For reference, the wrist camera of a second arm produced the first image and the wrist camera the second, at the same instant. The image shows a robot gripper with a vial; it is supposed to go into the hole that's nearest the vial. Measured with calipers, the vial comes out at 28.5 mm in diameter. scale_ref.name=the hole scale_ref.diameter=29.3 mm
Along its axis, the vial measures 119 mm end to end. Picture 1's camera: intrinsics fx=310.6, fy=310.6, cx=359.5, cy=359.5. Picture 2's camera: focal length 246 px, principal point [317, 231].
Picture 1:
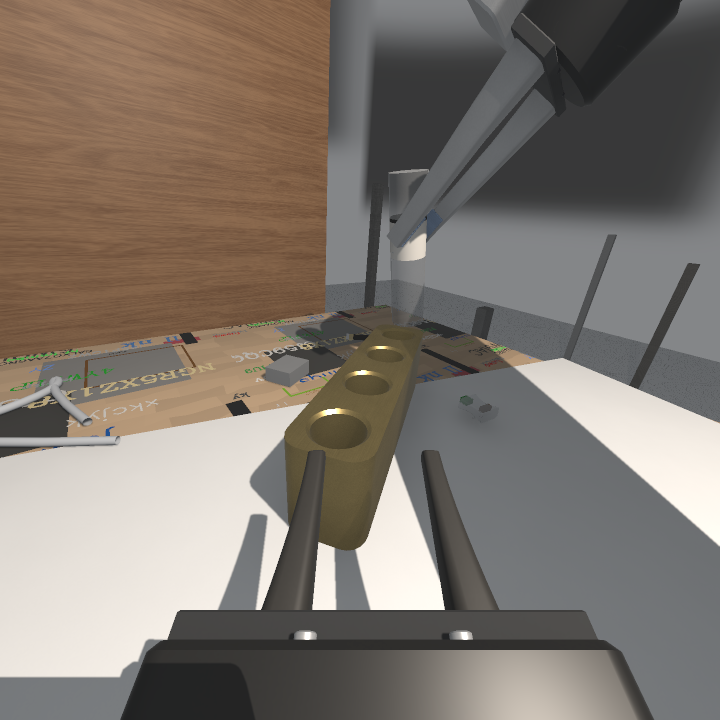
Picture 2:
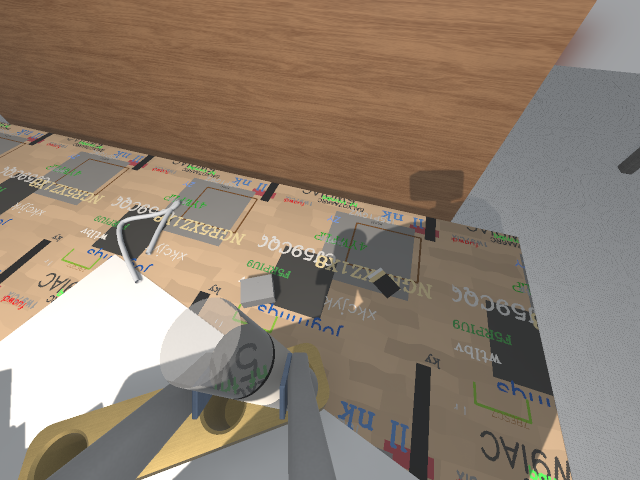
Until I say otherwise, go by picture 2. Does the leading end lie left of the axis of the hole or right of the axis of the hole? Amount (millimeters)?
4.8 mm right
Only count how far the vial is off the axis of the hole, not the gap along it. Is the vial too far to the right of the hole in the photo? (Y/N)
Y
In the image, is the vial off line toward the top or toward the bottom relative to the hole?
Toward the bottom
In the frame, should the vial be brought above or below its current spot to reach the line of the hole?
Above
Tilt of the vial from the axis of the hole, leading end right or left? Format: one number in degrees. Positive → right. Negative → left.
12
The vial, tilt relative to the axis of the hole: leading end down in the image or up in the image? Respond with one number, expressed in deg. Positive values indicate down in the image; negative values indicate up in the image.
1
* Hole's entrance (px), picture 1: [397, 333]
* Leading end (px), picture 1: [407, 320]
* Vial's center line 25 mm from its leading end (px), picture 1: [407, 295]
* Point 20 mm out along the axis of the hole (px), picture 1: [400, 313]
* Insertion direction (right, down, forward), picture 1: [-0.06, 0.91, 0.41]
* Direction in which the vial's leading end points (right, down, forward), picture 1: [0.08, 0.83, 0.56]
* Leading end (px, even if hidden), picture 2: [298, 387]
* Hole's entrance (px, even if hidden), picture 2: [293, 380]
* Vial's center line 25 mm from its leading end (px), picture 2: [287, 381]
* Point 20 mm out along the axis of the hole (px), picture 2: [291, 376]
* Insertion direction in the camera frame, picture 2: [0.00, 0.62, 0.79]
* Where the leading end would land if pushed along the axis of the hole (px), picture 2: [299, 389]
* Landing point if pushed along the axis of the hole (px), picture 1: [405, 334]
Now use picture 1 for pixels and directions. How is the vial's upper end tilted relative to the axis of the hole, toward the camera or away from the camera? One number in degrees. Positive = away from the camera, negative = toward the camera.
-11
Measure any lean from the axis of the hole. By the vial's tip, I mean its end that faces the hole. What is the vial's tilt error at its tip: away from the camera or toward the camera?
The tip is off by 11° away from the camera.
